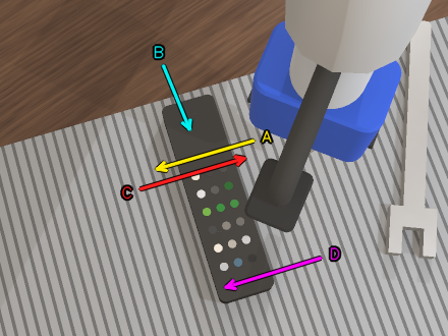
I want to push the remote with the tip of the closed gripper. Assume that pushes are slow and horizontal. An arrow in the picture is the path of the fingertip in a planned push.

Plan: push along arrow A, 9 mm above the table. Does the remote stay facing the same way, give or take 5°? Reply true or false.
false
